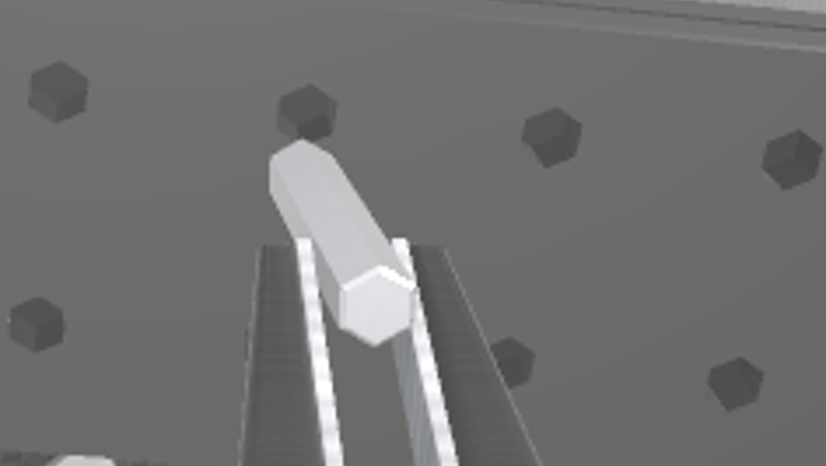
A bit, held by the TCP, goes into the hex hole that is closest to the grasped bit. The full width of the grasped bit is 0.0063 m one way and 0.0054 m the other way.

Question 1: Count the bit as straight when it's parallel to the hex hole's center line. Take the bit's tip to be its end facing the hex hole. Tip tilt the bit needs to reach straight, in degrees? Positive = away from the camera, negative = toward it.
-2.5°
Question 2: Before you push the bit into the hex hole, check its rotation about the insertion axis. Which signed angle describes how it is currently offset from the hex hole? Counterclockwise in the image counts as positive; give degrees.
+5.4°
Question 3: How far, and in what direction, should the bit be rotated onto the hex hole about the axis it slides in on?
5.4 degrees clockwise
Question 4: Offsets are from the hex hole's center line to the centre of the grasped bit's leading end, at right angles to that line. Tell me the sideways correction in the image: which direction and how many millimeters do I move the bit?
Right, 2 mm
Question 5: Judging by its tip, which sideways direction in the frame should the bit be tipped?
Right
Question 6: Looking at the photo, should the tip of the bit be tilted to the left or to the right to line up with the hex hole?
To the right.
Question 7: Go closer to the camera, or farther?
Farther.
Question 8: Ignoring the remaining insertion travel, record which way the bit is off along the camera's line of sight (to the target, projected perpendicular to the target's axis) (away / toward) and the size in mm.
Toward, 2 mm
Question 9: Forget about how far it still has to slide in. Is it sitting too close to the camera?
Yes
